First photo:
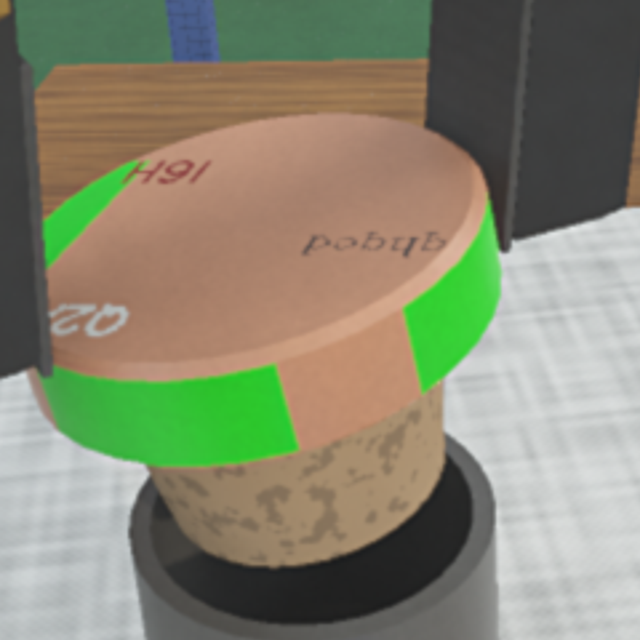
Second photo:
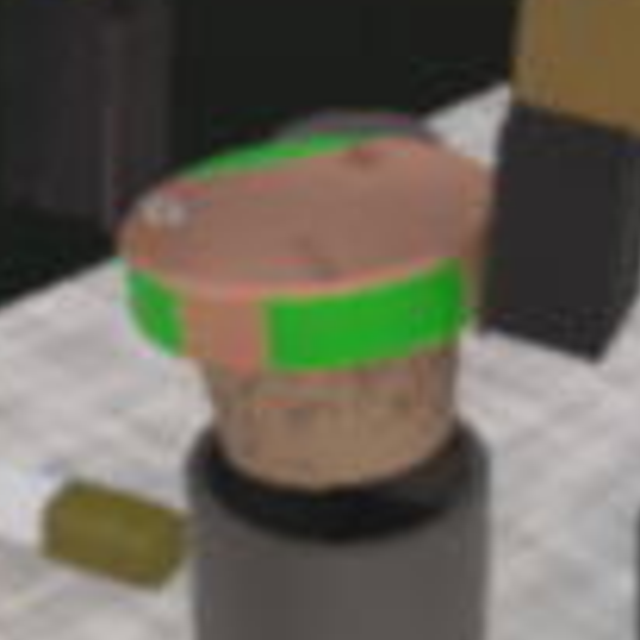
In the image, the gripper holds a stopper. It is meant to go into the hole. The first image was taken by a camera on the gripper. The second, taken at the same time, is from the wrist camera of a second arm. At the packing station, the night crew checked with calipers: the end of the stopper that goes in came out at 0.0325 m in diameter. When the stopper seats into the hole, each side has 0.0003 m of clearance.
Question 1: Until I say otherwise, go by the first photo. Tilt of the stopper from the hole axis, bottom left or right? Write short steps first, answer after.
Bottom at [306, 466]
20 mm back along its center line: [260, 300]
If it were straight, that would be at [290, 295]
The difference has a component of 30.5 px left
At about 10.57 px/mm, that's 30.5 / 10.57 = 2.9 mm
Its top leans asin(2.9 / 20) = 8° that way, so its bottom points right
Answer: right

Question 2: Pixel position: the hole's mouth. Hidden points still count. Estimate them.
[310, 508]

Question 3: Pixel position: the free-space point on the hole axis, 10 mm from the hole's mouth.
[303, 427]

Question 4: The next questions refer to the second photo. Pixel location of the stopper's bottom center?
[338, 428]

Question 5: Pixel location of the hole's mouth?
[338, 464]

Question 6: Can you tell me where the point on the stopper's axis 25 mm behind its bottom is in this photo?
[315, 237]

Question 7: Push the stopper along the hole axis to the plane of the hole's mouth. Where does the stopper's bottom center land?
[338, 464]

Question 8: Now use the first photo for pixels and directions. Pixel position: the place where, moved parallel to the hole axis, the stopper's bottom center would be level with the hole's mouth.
[310, 507]
